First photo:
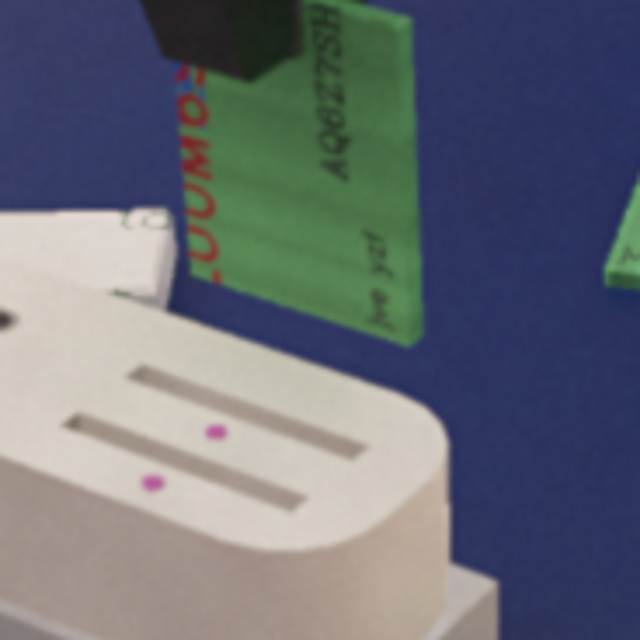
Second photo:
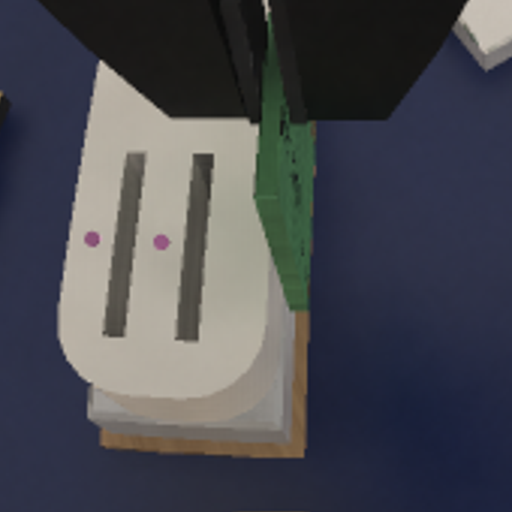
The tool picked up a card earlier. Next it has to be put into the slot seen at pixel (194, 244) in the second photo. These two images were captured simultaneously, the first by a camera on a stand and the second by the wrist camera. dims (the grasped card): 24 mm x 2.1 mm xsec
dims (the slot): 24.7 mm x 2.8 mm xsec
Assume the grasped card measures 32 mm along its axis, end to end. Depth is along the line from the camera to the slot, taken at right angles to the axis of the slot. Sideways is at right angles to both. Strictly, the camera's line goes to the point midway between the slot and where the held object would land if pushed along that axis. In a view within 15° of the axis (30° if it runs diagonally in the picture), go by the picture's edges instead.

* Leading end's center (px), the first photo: (305, 306)
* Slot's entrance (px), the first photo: (245, 411)
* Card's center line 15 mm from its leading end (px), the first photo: (297, 162)
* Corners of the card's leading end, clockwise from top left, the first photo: (191, 276), (205, 265), (422, 337), (409, 348)
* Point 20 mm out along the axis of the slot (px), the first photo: (234, 214)
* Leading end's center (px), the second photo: (303, 215)
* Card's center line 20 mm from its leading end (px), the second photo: (287, 137)
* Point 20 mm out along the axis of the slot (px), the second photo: (160, 175)
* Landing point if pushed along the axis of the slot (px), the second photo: (305, 224)
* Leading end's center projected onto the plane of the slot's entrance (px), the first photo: (306, 332)

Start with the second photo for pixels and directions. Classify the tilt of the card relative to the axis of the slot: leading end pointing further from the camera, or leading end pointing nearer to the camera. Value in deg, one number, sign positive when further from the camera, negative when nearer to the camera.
-1

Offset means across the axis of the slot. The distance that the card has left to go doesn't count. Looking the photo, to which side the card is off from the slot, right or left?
Right

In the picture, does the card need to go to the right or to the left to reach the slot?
It needs to go to the left.
